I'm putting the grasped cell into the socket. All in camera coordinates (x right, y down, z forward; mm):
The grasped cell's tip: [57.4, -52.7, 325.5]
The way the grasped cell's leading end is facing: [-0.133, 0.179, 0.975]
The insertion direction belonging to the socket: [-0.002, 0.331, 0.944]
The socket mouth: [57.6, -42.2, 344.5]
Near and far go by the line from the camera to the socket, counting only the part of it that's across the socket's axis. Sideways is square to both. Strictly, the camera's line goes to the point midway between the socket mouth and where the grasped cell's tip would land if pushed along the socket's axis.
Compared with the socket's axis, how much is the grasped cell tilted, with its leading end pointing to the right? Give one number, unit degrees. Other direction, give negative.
-10
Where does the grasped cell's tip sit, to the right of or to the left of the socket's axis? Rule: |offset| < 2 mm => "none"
none
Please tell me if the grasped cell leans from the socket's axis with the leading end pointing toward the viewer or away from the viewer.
Away
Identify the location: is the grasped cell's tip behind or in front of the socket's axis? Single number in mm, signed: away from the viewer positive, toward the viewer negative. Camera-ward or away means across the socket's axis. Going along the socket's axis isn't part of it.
3.3
